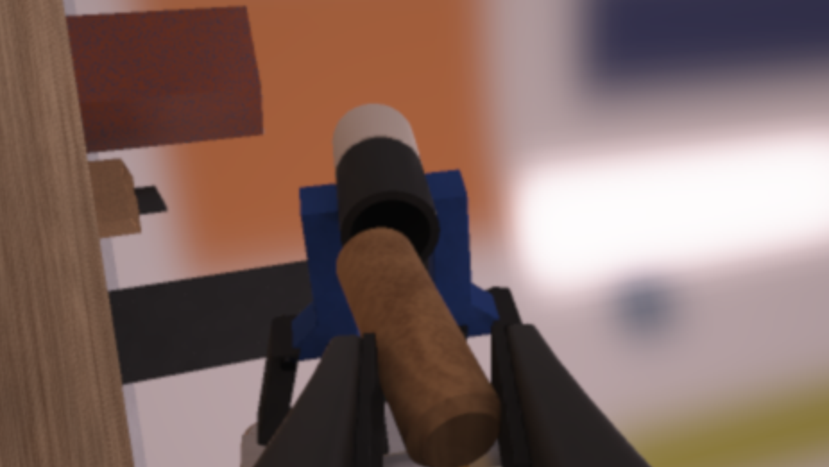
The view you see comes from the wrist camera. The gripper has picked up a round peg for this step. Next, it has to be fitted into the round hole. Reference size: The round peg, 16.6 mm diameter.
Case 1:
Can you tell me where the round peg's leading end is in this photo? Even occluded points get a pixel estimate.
(373, 257)

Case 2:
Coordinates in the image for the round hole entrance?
(390, 234)

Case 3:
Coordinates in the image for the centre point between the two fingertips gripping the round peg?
(435, 364)

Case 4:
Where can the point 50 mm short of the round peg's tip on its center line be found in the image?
(456, 432)

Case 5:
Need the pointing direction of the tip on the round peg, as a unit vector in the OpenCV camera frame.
[-0.34, -0.58, 0.74]

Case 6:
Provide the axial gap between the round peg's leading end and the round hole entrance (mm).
4.3 mm

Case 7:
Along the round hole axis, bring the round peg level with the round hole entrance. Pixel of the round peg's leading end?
(371, 245)

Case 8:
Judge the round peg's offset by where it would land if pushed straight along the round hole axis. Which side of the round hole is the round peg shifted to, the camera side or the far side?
The far side, 2.1 mm.

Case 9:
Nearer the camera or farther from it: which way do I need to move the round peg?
Nearer the camera.

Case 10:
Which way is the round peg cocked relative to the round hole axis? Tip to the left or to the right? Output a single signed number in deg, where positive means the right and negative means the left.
-10

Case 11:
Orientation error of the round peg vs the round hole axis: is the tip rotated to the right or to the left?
Left

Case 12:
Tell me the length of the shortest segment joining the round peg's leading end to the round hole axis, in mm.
4.9 mm
